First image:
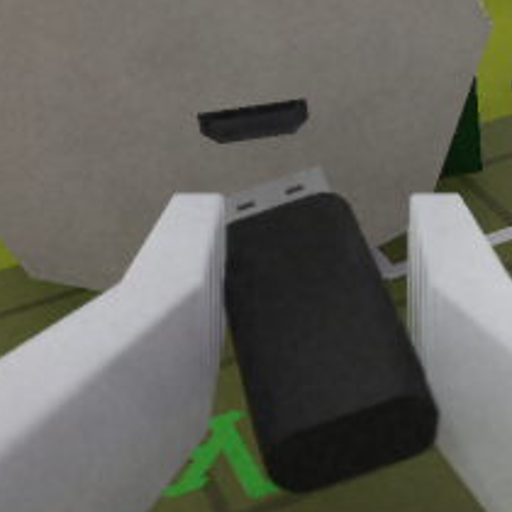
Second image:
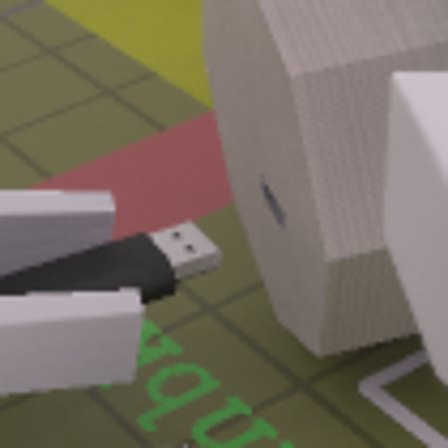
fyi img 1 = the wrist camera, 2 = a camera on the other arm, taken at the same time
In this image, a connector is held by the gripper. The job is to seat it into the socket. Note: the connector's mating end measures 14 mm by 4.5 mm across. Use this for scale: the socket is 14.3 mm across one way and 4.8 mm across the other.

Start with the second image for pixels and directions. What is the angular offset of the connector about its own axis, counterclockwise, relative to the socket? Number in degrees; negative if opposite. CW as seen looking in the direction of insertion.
8

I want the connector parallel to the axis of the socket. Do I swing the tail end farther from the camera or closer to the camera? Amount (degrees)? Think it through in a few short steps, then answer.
If it were straight, the connector would be seen about 82° from end-on
It's seen about 75° from end-on
Its tail end leans 82 - 75 = 7° closer to the camera, so its tip points farther from the camera
=> farther, 7°

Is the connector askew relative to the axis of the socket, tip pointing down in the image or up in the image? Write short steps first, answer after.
Tip at [207, 246]
20 mm back along its center line: [100, 281]
If it were straight, that would be at [96, 273]
The difference has a component of 8.4 px down in the image
At about 5.78 px/mm, that's 8.4 / 5.78 = 1.5 mm
Its tail end leans asin(1.5 / 20) = 4° that way, so its tip points up in the image
=> up

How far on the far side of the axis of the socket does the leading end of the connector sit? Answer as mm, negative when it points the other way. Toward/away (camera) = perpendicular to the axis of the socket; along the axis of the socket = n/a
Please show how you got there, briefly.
The second image: tip at [207, 246], socket at [273, 205]
The first image: tip at [270, 197], socket at [254, 122]
Let g be the gap along the axis, d the offset away from the second image's camera, and s the offset downward in the second image
s ≈ 4.3 mm
In the second image it looks 12.8 mm out along the axis: 0.98 g + 0.19 d = 12.8
In the first image it looks 1.8 mm across the axis (right is positive): -0.74 d + 0.67 s = 1.8
Solving: g = 12.8 mm, d = 1.5 mm
=> 1.5
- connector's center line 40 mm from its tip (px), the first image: [333, 383]
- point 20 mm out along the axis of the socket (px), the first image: [255, 196]
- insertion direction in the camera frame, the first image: [-0.05, -0.53, 0.85]
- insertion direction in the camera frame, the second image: [0.97, -0.23, 0.12]
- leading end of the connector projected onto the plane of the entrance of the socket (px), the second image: [278, 230]
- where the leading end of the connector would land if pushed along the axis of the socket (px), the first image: [268, 150]

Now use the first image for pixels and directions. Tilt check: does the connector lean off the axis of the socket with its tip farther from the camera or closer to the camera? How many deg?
farther, 1°

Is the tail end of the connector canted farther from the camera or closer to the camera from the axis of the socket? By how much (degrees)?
closer, 1°

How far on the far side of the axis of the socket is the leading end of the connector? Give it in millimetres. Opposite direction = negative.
4.2

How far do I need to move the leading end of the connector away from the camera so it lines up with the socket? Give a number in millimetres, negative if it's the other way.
-4.2
